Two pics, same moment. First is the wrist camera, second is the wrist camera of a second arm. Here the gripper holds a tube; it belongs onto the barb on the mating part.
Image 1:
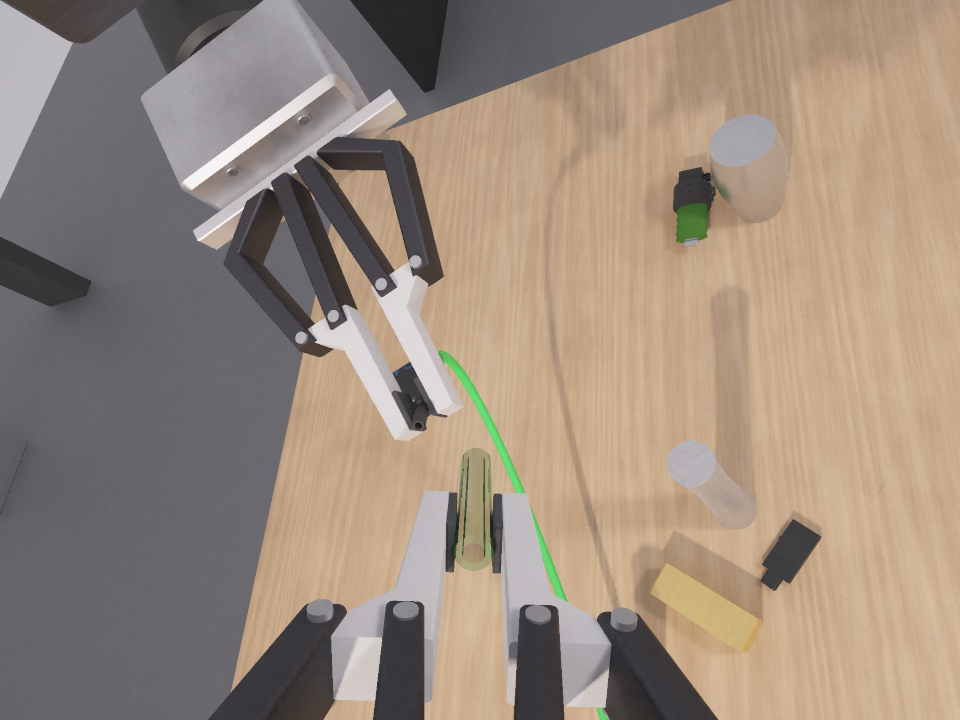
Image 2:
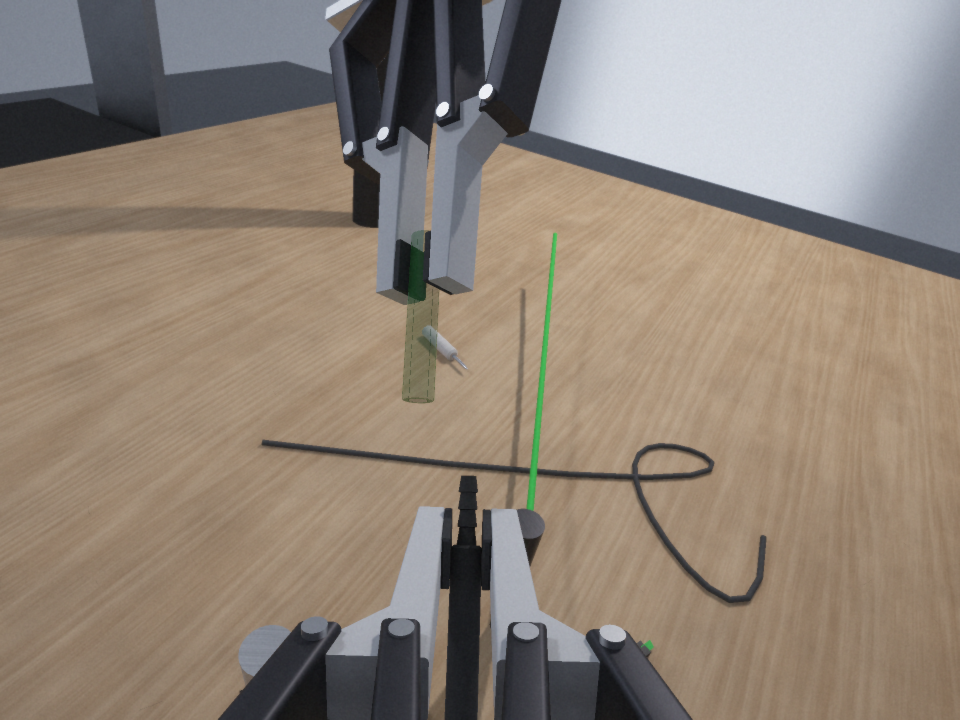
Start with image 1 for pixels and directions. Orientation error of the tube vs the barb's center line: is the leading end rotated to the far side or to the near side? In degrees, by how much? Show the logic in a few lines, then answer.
If it were straight, the tube would be seen about 25° from end-on
It's seen about 25° from end-on
Its tail end leans 25 - 25 = 0°
Final answer: 0 degrees

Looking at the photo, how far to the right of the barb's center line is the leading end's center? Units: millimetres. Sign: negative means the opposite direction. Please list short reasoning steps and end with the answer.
Leading end at (476, 461), barb at (418, 425)
Gap along the axis ≈ 21.3 mm
Pushed straight on, it lands at (477, 434)
Its miss has a component of 59.5 px right
Scale that way ≈ 2.98 px/mm
Offset = 59.5 / 2.98 = 20.0 mm
Final answer: 20.0
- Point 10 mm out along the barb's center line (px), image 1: (415, 437)
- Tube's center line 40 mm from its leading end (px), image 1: (474, 530)
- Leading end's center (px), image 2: (418, 400)
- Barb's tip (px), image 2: (468, 475)
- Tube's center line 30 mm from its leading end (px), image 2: (423, 299)
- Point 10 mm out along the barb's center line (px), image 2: (470, 436)
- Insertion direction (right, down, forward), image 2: [-0.03, 0.97, -0.26]
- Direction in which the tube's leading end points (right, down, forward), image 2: [-0.03, 0.97, -0.26]
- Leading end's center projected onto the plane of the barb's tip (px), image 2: (413, 477)
